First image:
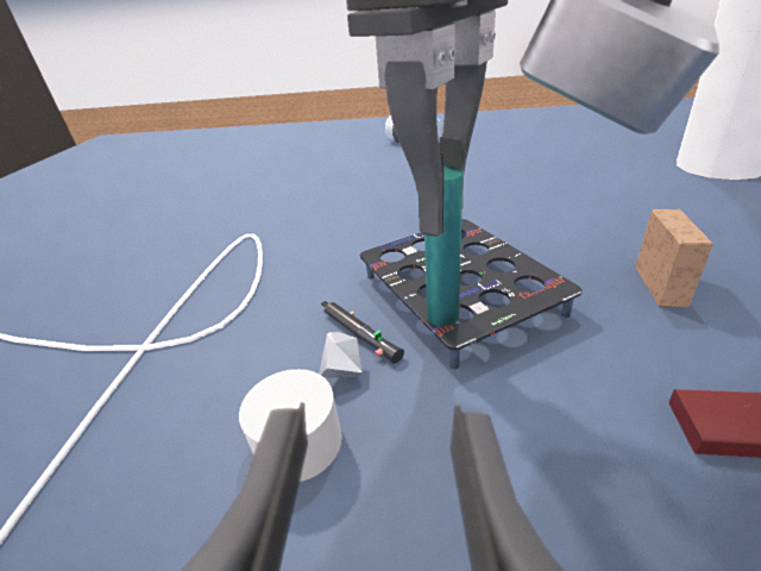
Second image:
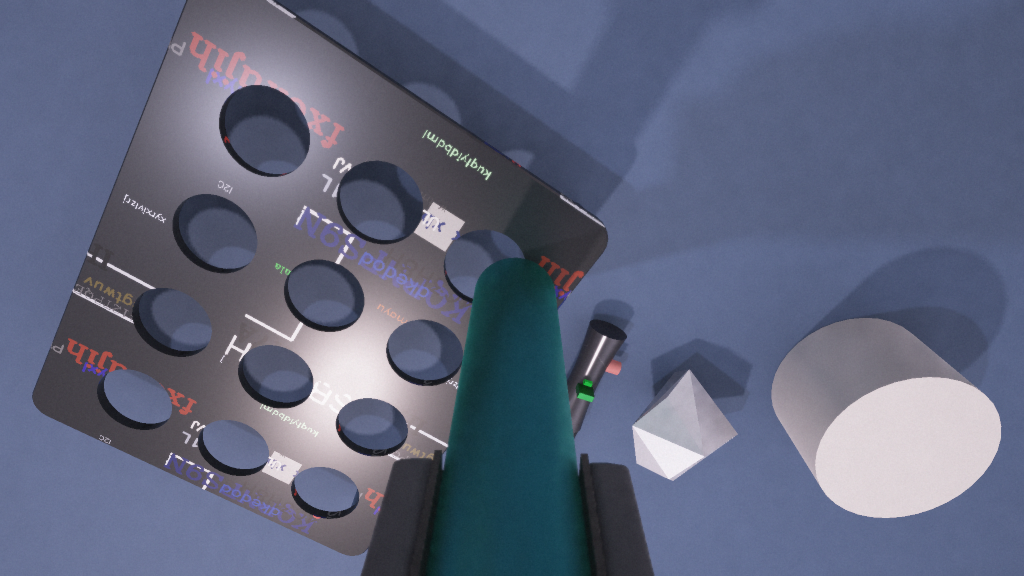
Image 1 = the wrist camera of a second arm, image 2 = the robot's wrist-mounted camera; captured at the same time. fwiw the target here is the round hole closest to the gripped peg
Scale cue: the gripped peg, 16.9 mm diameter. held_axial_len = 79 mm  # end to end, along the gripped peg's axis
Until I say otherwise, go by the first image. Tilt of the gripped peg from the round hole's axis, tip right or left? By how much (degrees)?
left, 1 deg
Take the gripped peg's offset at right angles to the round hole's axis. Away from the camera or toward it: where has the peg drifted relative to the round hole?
Toward it
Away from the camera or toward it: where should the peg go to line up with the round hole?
Away from it
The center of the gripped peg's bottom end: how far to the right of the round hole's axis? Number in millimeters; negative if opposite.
-7.4
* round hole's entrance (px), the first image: (457, 313)
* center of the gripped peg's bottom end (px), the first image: (443, 316)
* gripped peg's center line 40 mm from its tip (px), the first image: (442, 251)
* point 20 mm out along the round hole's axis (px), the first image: (457, 282)
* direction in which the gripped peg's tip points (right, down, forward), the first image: [0.08, 0.81, 0.58]
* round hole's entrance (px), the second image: (485, 268)
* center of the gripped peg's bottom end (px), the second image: (514, 295)
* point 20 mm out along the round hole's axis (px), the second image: (477, 313)
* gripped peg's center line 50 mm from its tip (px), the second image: (511, 453)
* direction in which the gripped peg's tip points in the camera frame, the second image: [0.01, -0.41, 0.91]
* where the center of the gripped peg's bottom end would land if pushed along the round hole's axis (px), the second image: (514, 293)
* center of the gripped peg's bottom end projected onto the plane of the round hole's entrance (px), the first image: (443, 317)
